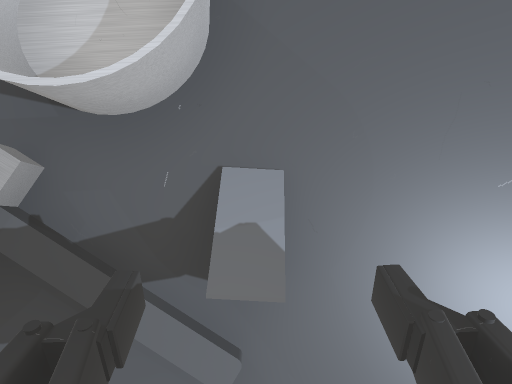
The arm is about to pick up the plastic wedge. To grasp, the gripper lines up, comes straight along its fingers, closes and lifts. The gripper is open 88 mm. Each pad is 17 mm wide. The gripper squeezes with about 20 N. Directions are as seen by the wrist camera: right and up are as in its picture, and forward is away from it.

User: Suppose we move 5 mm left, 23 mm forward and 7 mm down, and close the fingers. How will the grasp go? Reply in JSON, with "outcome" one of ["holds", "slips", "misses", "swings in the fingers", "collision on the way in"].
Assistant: {"outcome": "misses"}

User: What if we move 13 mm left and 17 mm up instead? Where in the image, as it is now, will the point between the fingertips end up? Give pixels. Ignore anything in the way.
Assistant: (226, 242)

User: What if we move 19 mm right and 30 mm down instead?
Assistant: (307, 364)

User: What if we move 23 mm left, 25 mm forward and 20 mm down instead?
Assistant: (206, 314)

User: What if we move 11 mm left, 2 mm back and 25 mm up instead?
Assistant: (230, 222)
